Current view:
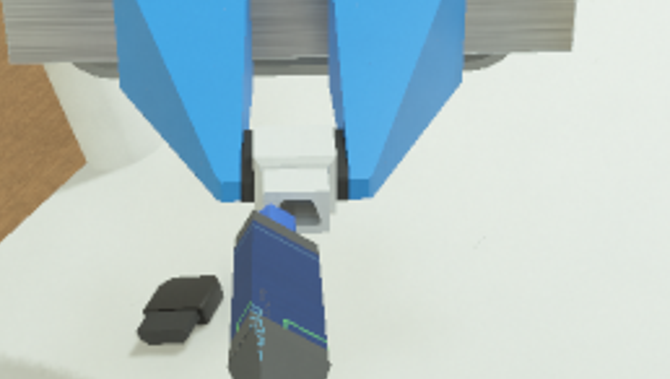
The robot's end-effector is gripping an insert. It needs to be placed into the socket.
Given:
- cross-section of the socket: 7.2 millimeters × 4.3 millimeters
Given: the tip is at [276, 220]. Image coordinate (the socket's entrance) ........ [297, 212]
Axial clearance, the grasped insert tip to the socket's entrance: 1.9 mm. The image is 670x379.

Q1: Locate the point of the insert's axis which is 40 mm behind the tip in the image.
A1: [278, 346]
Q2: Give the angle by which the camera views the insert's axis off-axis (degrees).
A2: 22.1°
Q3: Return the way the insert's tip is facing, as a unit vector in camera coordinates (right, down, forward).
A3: [-0.01, -0.43, 0.90]
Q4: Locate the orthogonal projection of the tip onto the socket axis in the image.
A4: [297, 218]
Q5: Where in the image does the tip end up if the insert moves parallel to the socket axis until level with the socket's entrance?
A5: [275, 214]
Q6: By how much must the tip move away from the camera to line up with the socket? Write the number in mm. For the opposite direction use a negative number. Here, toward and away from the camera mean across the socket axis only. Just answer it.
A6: -0.1
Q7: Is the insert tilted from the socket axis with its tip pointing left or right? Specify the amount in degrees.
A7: 0.0°
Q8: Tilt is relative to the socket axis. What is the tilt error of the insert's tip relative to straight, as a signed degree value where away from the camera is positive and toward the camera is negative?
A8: +3.0°
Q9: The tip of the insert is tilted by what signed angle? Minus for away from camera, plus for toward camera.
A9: -3.0°
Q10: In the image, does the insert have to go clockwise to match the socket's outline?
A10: No.
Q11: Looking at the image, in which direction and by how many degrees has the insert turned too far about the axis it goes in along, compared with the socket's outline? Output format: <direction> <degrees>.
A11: clockwise 31.9
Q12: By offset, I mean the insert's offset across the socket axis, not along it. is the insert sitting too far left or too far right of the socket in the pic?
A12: too far left
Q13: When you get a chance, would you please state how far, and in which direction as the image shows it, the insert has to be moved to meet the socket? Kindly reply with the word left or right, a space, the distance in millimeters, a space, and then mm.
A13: right 3.1 mm
